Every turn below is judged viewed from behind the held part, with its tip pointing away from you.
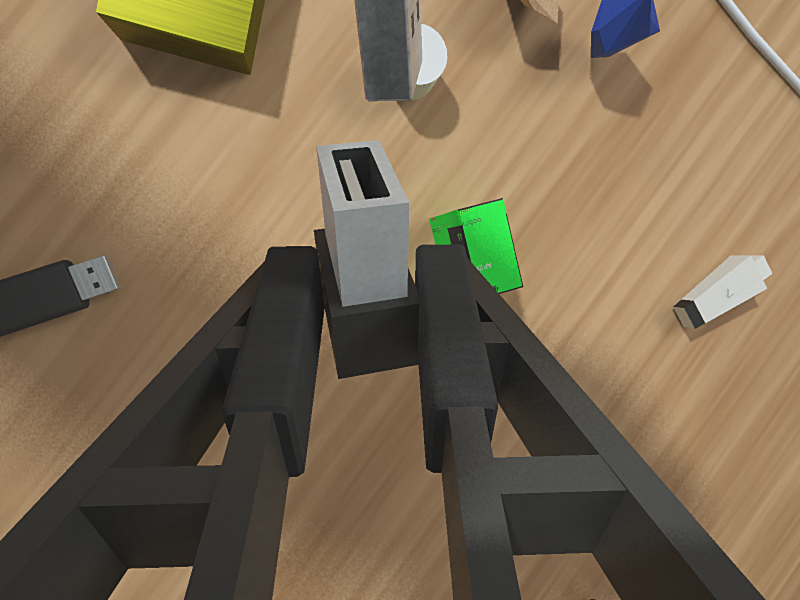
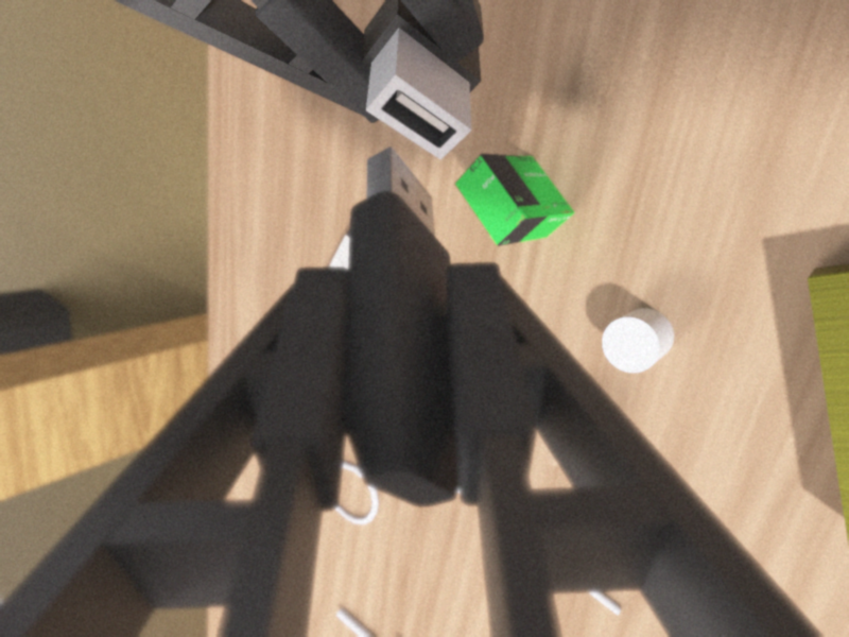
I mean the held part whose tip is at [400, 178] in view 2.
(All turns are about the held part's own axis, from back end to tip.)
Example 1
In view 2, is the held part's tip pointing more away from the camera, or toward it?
Away
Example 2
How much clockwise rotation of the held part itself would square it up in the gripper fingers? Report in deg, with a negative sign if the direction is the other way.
31
